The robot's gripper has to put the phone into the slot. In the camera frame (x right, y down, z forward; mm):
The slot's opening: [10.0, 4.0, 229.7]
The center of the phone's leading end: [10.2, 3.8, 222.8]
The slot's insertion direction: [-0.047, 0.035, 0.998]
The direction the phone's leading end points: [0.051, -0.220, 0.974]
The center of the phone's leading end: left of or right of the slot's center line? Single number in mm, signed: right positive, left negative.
0
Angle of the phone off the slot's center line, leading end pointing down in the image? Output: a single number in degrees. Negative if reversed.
-14.8
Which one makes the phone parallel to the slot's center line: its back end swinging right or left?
Right
